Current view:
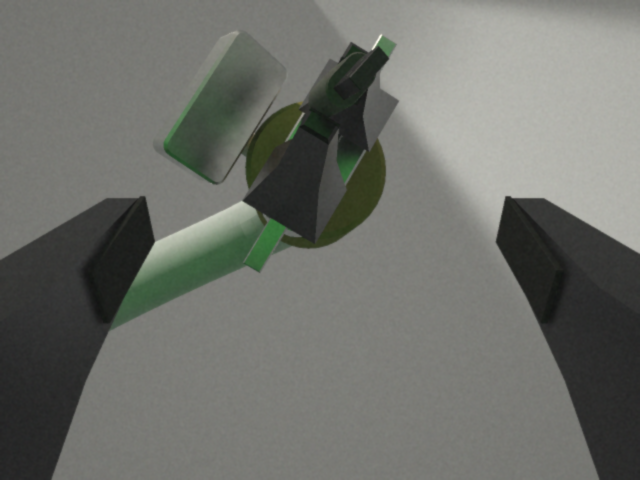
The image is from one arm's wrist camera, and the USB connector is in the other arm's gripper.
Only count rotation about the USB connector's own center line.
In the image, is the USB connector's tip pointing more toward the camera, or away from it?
Toward
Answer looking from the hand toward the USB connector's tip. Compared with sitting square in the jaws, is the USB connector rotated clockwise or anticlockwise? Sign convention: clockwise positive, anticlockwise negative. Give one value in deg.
-11
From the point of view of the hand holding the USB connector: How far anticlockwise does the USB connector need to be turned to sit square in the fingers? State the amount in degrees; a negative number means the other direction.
-11
